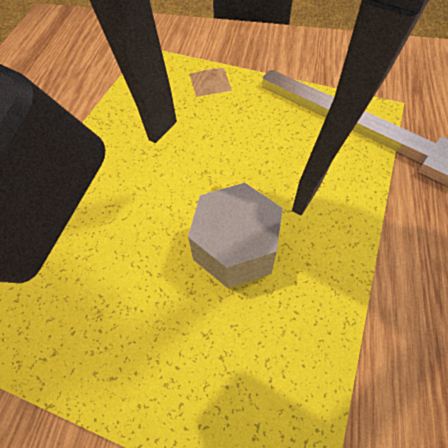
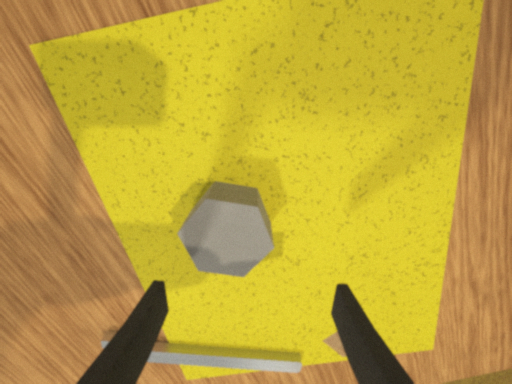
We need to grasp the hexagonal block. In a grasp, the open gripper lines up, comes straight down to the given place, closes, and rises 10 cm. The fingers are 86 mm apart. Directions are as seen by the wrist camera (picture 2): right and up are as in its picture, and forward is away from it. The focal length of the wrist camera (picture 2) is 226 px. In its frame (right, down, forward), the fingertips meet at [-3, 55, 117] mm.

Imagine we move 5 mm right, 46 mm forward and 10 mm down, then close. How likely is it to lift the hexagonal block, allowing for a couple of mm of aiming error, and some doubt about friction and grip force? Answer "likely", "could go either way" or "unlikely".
unlikely

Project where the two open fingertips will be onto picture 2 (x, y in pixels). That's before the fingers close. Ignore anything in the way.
[198, 281] and [318, 283]

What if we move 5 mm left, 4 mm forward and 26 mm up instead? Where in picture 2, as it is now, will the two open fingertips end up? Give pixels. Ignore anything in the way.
[160, 244] and [321, 247]

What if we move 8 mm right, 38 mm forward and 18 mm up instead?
[200, 244] and [325, 247]

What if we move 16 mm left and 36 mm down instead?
[136, 366] and [303, 369]

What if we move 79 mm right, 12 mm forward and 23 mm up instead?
[314, 246] and [464, 249]

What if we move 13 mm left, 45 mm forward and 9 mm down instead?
[173, 279] and [293, 282]
